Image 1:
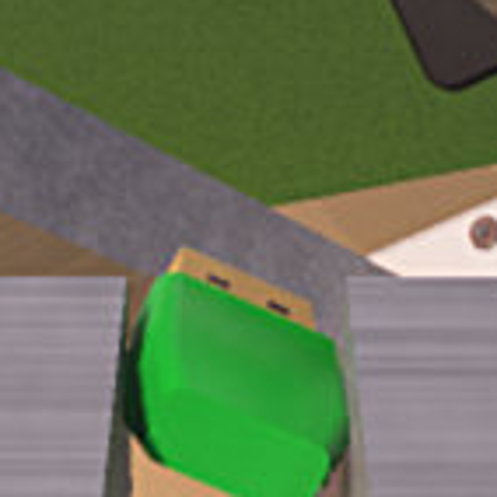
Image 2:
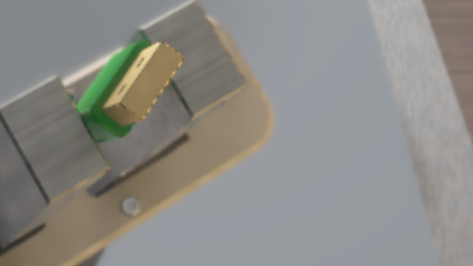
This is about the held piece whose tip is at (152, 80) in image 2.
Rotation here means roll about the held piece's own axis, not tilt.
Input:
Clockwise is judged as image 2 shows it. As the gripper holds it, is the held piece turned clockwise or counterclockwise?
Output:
counterclockwise
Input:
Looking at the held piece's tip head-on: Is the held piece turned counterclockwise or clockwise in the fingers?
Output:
counterclockwise
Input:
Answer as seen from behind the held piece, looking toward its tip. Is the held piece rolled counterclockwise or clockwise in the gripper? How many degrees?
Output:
25° clockwise
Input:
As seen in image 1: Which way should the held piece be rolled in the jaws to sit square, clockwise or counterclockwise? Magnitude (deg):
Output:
25° counterclockwise
